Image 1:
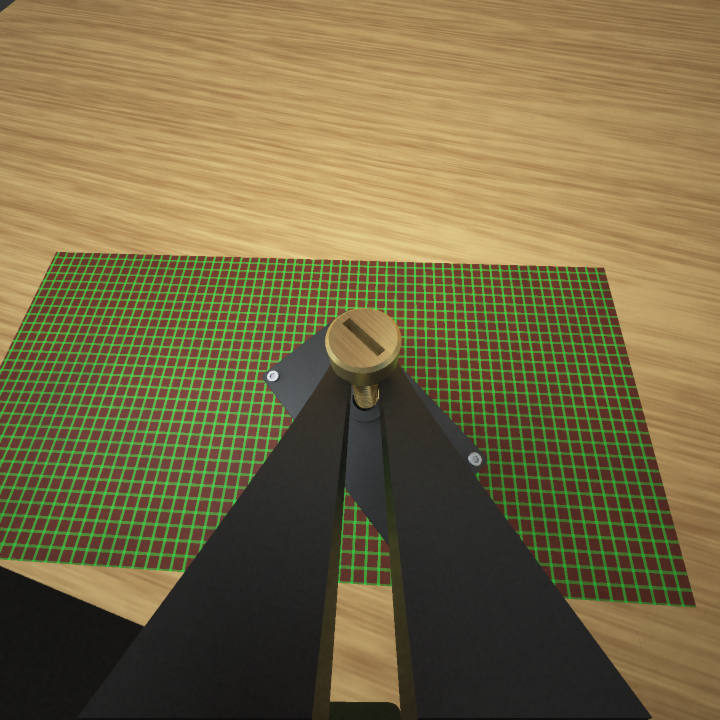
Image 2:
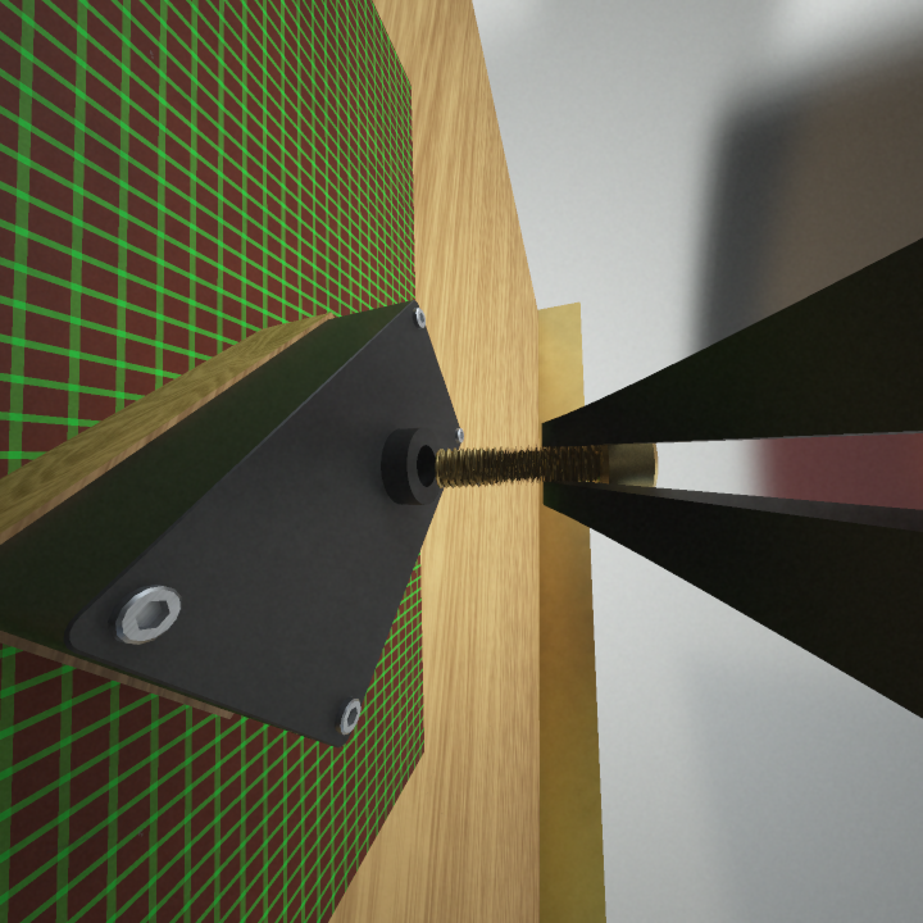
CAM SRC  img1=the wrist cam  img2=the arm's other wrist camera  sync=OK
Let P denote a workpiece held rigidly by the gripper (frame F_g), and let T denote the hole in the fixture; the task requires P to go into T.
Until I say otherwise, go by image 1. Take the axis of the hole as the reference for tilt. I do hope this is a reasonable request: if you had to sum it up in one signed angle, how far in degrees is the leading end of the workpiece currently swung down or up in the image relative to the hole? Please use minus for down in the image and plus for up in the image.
-10.6°

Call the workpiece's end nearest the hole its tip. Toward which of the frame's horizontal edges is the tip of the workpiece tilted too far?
Toward the bottom edge

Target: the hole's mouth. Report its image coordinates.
(364,398)

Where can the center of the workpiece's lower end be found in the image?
(366,397)

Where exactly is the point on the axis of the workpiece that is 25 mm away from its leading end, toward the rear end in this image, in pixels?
(365,377)

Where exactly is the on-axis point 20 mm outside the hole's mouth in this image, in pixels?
(363,392)

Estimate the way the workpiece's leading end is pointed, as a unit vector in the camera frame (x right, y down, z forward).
[0.02, 0.47, 0.88]

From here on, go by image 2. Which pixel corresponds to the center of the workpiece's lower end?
(439,468)

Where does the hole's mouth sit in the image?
(426,465)

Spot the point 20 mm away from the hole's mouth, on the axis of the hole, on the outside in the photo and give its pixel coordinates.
(490,463)

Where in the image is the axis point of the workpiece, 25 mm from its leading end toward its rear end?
(524,465)

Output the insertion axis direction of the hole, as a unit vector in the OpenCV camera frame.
[-0.94, 0.04, 0.34]

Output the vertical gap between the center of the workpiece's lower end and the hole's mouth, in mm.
4 mm

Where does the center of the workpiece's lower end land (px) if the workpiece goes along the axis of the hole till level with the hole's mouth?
(426,469)

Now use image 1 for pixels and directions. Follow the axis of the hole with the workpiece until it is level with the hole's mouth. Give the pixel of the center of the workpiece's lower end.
(366,398)
